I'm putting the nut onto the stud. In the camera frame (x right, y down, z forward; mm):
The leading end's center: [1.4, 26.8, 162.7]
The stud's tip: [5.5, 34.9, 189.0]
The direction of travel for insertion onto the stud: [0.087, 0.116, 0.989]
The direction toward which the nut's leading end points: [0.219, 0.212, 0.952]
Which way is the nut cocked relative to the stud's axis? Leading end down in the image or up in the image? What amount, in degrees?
down, 6 deg
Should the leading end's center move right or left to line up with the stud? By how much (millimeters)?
right, 1.8 mm
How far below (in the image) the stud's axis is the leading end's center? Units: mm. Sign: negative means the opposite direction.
-5.0
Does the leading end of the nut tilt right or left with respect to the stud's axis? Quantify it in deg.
right, 8 deg
